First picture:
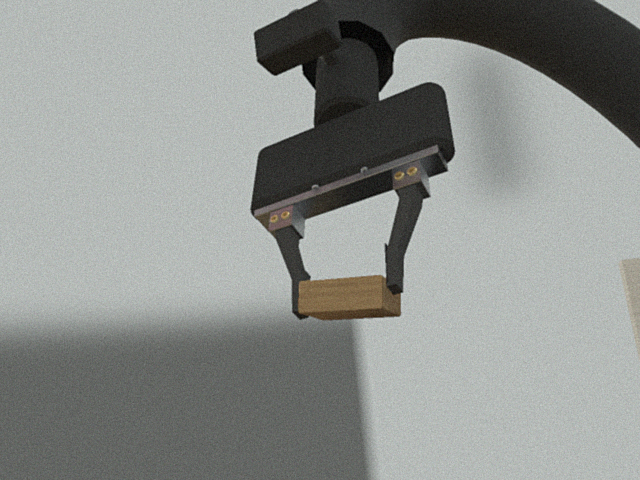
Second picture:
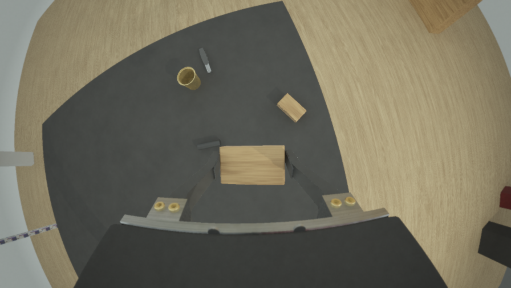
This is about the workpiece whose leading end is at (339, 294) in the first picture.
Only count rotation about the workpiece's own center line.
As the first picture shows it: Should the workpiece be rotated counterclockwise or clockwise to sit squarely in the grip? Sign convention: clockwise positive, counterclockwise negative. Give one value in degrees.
-11
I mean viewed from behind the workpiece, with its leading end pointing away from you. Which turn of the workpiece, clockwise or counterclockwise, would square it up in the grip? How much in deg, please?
clockwise, 11°
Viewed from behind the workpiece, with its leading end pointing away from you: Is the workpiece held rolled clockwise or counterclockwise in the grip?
counterclockwise
